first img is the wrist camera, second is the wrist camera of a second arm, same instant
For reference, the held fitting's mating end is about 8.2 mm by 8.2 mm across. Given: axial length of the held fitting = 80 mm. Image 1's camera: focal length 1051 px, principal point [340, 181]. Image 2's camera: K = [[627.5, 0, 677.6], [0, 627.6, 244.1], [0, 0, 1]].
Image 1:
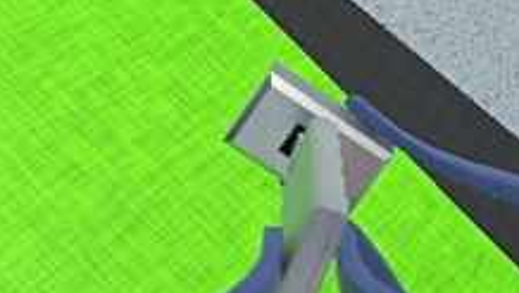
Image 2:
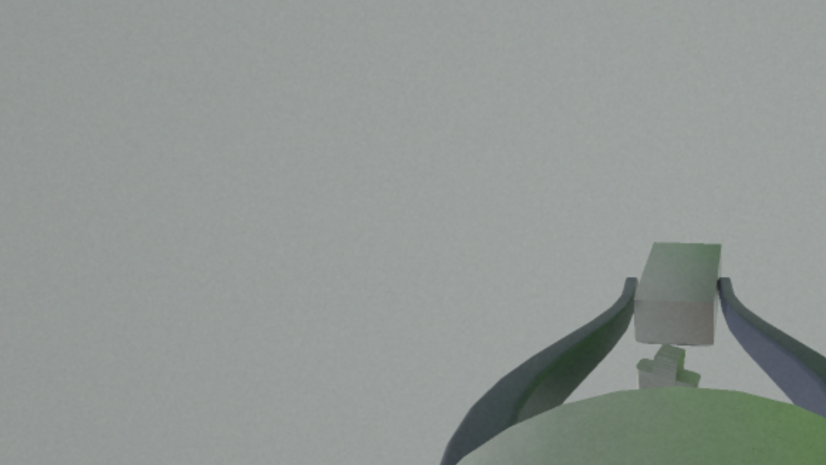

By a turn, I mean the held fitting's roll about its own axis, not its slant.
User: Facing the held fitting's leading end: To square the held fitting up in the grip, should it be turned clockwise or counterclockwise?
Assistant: clockwise
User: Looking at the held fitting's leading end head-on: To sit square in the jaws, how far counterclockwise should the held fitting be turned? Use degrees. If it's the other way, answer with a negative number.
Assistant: -22
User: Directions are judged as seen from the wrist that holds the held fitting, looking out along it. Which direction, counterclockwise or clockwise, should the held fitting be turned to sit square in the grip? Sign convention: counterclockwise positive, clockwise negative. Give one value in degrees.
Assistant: 22
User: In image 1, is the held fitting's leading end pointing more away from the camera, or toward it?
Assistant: away
